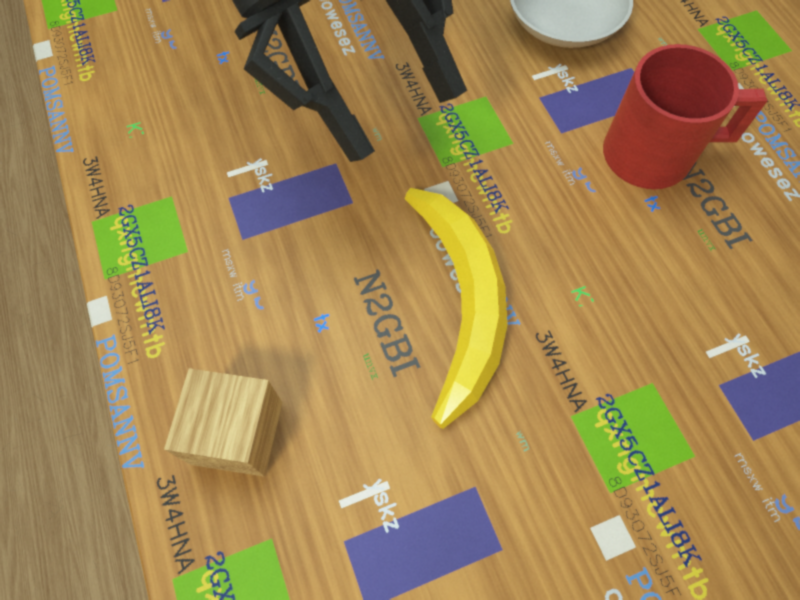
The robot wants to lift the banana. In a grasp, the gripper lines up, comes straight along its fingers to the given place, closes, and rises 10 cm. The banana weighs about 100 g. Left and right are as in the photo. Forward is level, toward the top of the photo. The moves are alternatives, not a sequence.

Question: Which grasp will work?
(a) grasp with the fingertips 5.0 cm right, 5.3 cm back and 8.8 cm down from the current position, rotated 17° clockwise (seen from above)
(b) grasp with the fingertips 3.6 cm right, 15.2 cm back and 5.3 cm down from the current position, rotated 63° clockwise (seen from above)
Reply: (a)

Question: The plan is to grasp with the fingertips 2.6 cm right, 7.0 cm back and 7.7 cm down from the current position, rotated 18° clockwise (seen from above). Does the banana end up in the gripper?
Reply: No

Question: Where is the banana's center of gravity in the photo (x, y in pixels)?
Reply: [468, 290]
